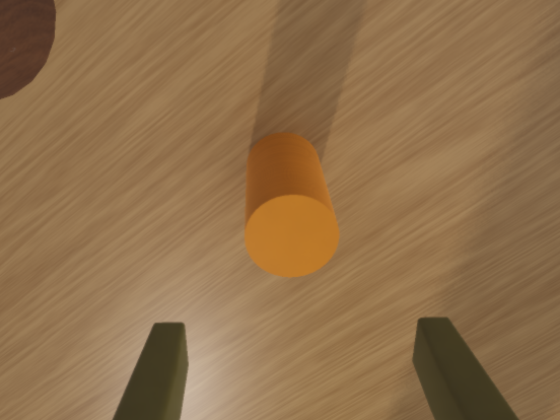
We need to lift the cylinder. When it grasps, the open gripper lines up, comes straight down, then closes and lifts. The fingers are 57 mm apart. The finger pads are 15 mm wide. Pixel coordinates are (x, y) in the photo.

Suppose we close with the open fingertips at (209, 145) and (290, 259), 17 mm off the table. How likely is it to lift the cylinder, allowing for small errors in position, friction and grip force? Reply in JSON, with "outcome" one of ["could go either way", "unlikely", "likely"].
{"outcome": "could go either way"}
